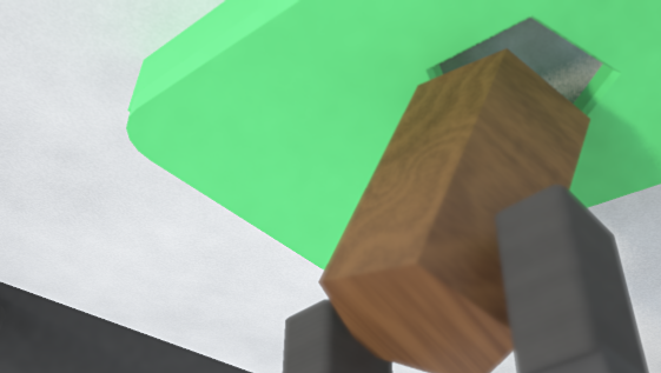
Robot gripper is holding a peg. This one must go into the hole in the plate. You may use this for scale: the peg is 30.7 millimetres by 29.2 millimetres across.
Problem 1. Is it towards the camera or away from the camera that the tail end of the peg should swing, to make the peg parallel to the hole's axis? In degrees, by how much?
away, 7.4°

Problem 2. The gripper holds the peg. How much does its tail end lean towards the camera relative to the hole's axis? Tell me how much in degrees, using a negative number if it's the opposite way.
7.4

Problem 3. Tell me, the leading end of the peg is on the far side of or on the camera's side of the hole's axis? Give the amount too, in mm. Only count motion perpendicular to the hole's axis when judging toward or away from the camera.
far side, 2.0 mm

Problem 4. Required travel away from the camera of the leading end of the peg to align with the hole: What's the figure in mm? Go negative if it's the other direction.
-2.0

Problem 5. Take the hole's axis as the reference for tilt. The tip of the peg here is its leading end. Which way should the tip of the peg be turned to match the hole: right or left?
Left

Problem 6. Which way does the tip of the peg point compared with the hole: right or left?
Right

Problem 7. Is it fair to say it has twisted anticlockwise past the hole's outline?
Yes

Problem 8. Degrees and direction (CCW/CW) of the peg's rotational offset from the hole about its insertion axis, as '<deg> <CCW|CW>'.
2.0 CCW

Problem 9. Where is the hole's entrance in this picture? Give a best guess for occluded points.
(518, 93)

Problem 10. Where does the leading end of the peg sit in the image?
(499, 122)

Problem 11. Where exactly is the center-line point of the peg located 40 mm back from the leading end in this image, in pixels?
(429, 299)

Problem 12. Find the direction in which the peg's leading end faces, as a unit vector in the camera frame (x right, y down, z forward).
[0.36, -0.78, 0.52]

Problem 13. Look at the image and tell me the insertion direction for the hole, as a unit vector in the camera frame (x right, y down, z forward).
[0.08, -0.87, 0.48]

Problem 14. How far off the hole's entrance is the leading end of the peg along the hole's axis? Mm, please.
4.9 mm

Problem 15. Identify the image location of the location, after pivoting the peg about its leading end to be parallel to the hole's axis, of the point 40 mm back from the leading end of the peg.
(501, 324)

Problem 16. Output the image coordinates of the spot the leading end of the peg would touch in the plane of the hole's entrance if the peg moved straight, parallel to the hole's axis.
(499, 102)

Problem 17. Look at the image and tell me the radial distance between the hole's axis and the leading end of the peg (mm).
4.0 mm
